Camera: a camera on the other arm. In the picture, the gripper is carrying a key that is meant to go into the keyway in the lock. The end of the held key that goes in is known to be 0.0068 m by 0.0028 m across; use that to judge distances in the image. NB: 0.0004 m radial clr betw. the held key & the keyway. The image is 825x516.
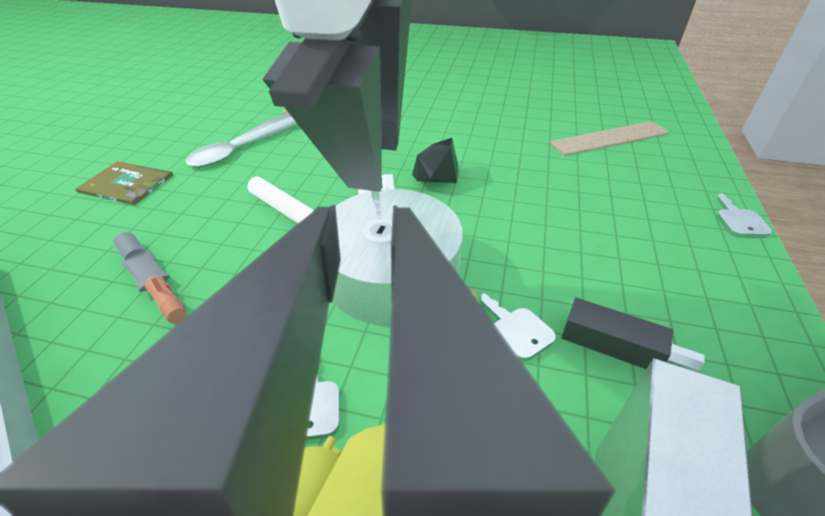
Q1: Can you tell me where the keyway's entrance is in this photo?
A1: (381, 229)
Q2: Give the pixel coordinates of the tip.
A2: (379, 218)
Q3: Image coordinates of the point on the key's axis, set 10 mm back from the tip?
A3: (377, 204)
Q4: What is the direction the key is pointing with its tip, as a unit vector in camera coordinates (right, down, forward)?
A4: [0.05, 0.64, 0.76]
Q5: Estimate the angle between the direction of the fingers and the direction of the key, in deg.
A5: 5
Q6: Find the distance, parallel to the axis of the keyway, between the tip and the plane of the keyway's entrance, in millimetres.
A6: 9.6 mm
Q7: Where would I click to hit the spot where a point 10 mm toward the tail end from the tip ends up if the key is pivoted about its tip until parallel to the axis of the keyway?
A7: (378, 203)
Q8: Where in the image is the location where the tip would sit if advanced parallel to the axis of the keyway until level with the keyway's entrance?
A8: (380, 231)
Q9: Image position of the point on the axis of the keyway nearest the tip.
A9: (380, 216)
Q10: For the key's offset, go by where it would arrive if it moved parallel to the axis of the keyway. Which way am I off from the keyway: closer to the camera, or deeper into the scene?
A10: Closer to the camera.
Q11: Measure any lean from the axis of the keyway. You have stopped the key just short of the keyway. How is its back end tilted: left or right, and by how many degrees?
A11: Left, 3°
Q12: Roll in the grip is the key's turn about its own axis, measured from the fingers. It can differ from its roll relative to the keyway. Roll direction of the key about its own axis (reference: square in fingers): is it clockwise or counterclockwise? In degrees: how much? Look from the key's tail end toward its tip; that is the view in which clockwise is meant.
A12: Hard to tell from this view: probably between 13° counterclockwise and 43° counterclockwise. I'd look again from closer, or from another side.
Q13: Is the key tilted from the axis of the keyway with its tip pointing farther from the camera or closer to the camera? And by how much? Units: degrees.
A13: 6° farther
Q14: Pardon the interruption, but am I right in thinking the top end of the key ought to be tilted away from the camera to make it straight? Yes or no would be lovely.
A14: Yes
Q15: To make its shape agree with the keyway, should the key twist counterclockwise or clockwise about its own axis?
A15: clockwise
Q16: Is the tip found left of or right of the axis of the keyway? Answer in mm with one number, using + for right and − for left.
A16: -0.3
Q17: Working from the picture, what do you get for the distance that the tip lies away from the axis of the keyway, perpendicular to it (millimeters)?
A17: 1.8
